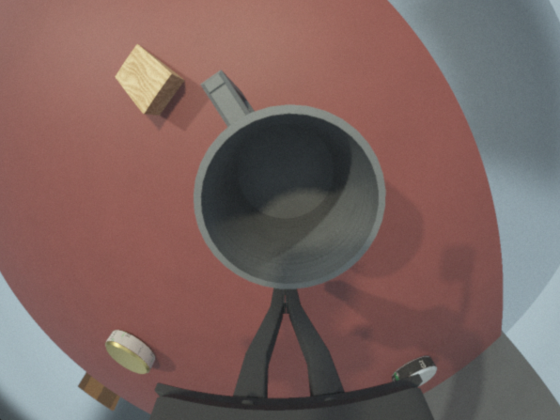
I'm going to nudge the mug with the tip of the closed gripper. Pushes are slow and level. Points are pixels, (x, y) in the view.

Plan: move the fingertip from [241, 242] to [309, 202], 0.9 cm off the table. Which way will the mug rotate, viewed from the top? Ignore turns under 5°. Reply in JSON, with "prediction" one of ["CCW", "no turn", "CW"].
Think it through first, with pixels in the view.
In the view, it goes mostly right.
The center of mass is at [282, 174]. Projected to the push's height, it's at [282, 167].
The push's line passes below the center of mass.
Pushing right, below the center of mass, turns it counterclockwise.
Answer: {"prediction": "CCW"}
